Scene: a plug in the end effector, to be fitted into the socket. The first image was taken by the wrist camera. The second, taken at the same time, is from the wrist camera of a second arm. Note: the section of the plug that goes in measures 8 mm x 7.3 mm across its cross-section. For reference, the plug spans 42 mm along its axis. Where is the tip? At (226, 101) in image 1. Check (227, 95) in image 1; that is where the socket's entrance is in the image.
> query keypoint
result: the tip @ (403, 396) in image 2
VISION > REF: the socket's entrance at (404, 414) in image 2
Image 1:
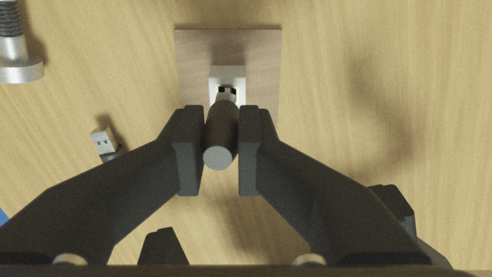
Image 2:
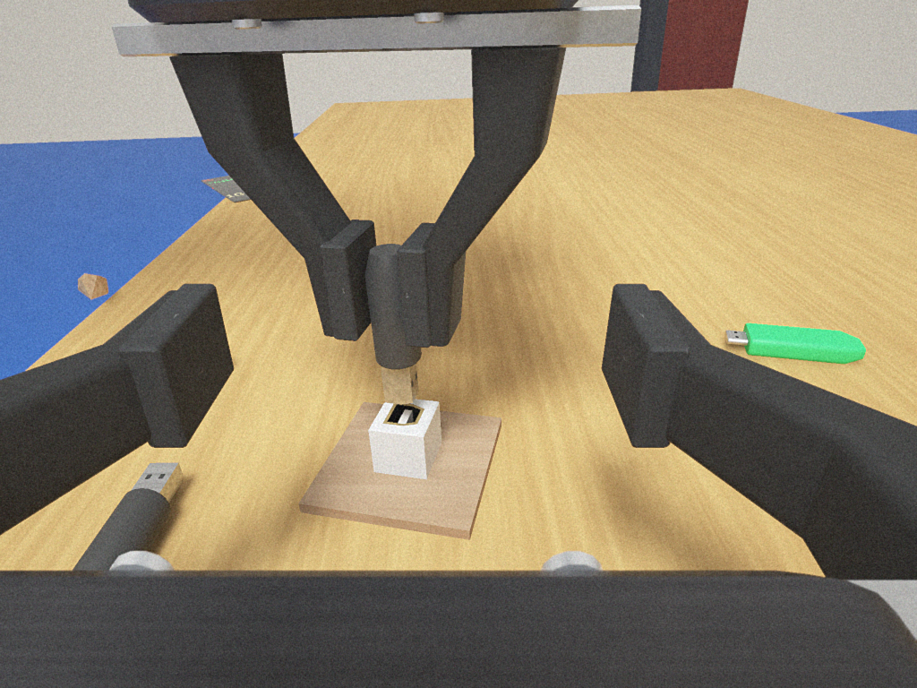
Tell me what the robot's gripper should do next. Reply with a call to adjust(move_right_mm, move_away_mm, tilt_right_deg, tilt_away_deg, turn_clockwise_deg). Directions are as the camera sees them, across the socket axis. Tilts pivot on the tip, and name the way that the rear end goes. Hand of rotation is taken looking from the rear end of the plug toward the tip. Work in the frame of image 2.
adjust(0.0, 0.0, 1, 0, 0)

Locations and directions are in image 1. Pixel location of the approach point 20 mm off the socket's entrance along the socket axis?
(224, 116)

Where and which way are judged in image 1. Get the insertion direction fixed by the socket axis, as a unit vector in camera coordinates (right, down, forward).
[0.00, -0.50, 0.87]

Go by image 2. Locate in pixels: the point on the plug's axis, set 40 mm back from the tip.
(388, 256)

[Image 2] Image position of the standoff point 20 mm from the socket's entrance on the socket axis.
(398, 351)

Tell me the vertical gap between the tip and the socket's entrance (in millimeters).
6.1 mm

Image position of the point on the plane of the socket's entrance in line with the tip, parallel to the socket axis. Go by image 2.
(404, 414)

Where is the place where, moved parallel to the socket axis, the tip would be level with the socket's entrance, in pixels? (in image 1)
(227, 95)
